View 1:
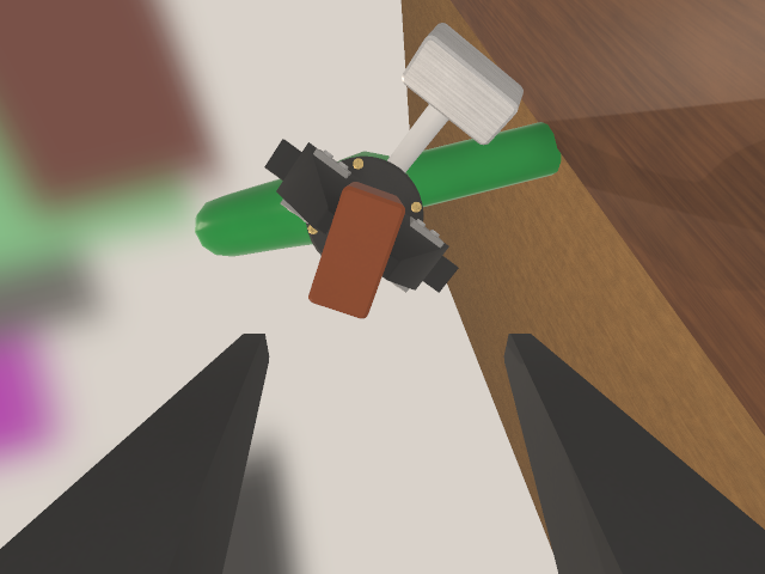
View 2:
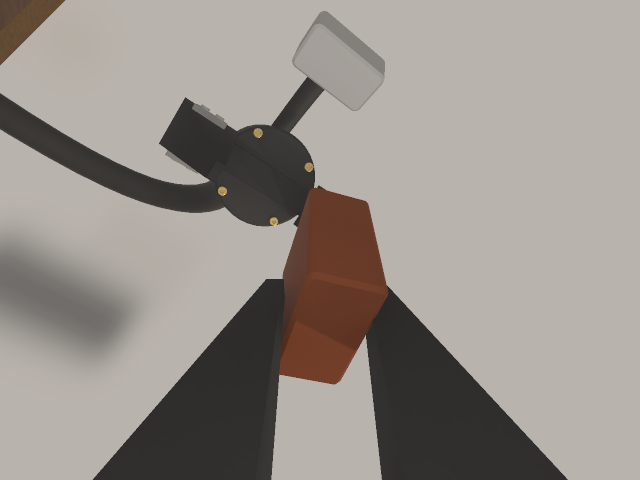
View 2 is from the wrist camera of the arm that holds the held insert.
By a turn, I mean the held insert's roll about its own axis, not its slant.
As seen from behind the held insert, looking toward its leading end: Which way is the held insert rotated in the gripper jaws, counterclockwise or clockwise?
Clockwise
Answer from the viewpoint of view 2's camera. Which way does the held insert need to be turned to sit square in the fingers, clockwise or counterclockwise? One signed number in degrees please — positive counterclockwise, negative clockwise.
17
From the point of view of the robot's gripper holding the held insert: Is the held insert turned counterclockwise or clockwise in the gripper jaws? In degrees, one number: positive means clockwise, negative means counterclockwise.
17
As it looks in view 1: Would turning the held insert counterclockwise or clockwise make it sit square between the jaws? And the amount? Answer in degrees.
Clockwise, 17 degrees
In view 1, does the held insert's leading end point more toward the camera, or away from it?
Toward
